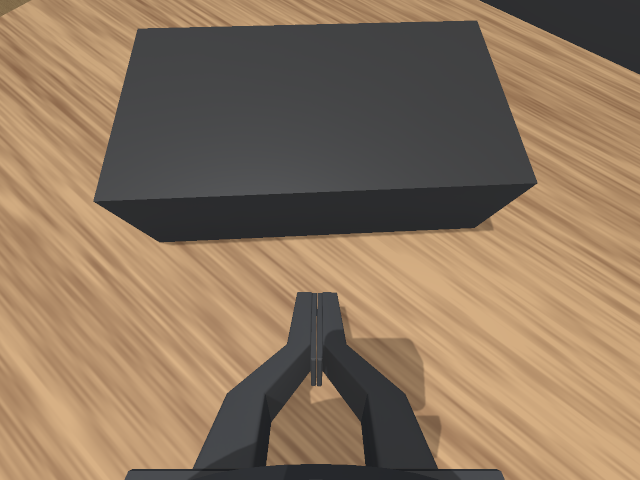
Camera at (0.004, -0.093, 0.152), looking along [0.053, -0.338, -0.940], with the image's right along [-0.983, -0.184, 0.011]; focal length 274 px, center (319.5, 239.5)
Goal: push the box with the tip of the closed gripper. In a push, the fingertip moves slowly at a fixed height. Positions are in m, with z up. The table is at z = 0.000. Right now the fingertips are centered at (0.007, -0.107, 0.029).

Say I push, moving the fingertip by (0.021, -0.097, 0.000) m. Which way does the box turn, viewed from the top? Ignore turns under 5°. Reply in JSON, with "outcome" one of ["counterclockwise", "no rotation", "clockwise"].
{"outcome": "no rotation"}

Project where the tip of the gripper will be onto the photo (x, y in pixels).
(313, 126)
